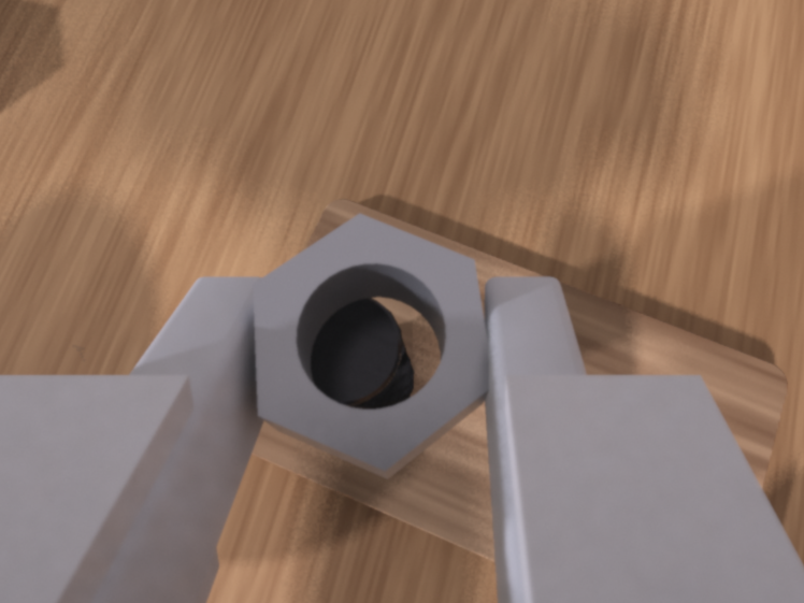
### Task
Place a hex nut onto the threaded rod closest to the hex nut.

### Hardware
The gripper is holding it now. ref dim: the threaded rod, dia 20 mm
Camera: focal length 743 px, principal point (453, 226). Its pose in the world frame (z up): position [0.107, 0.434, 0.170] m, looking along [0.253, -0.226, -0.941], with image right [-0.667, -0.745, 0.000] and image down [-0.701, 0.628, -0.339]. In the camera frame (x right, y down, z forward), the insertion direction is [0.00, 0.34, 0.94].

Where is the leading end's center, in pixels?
(375, 359)
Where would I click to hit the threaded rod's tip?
(343, 346)
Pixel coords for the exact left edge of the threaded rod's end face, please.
(289, 346)
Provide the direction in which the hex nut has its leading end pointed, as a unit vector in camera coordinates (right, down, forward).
[-0.06, 0.38, 0.92]
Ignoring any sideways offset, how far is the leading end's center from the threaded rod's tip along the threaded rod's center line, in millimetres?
Can't tell exactly from nearly end-on: roughly 0 to 13 mm. A side view would settle it.
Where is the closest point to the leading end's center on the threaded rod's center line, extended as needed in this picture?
(340, 342)
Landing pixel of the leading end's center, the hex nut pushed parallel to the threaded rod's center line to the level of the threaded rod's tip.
(377, 363)
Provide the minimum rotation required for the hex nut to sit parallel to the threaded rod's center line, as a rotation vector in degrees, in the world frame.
[-4, 1, 0]
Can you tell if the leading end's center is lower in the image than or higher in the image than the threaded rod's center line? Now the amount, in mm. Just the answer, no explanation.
lower, 3 mm
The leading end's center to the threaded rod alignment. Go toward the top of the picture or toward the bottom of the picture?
up
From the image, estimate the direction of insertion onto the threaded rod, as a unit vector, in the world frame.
[0.00, 0.00, -1.00]
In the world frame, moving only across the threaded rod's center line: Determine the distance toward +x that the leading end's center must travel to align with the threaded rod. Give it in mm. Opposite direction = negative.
6
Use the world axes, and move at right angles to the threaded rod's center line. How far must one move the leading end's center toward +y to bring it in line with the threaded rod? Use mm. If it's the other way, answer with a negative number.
3
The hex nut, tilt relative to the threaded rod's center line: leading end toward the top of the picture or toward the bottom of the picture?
down
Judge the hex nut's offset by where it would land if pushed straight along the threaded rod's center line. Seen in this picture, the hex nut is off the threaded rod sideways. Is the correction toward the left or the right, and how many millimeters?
Toward the left, 6 mm
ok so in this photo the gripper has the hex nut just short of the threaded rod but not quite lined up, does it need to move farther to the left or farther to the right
farther to the left
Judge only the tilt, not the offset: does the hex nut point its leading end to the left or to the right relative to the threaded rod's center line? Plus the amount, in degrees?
left, 4 degrees
